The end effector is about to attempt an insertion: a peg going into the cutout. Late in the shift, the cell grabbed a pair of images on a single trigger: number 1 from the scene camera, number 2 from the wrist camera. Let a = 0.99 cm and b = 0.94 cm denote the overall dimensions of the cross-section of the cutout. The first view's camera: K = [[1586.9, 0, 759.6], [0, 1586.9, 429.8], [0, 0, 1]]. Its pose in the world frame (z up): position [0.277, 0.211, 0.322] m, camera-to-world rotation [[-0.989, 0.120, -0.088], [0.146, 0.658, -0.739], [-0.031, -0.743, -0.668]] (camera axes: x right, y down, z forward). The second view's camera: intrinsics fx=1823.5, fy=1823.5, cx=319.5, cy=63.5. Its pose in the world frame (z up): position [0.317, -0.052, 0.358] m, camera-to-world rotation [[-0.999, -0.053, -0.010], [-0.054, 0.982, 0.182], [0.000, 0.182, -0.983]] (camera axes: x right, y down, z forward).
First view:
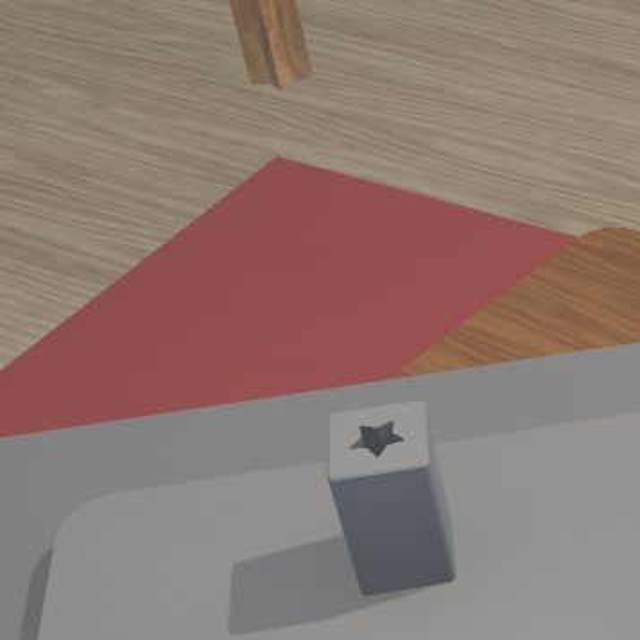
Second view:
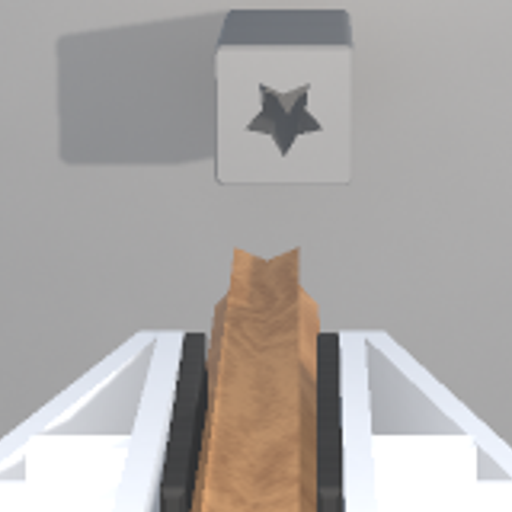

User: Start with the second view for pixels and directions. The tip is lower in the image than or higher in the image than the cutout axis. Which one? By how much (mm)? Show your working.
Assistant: Tip at x=266, y=289, cutout at x=284, y=116
Gap along the axis ≈ 71.3 mm
Pushed straight in, it lands at x=283, y=115
Its miss has a component of 1.0 px up in the image
Scale that way ≈ 7.86 px/mm
Offset = 1.0 / 7.86 = 0.1 mm
Final answer: higher, 0.1 mm
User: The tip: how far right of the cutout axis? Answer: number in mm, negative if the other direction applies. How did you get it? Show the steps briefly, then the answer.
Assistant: Tip at x=266, y=289, cutout at x=284, y=116
Gap along the axis ≈ 71.3 mm
Pushed straight in, it lands at x=283, y=115
Its miss has a component of 0.7 px left
Scale that way ≈ 8.04 px/mm
Offset = 0.7 / 8.04 = 0.1 mm
Final answer: -0.1
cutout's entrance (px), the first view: x=376, y=438
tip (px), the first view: x=282, y=75
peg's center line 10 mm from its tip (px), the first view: x=266, y=12
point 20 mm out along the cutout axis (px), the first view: x=353, y=349
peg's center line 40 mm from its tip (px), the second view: x=255, y=477
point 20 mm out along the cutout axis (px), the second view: x=280, y=153
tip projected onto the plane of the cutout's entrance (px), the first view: x=376, y=437
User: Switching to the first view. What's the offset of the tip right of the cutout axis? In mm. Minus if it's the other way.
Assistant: -0.1
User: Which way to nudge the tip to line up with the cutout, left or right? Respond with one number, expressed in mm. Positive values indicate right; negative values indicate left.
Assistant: +0.1
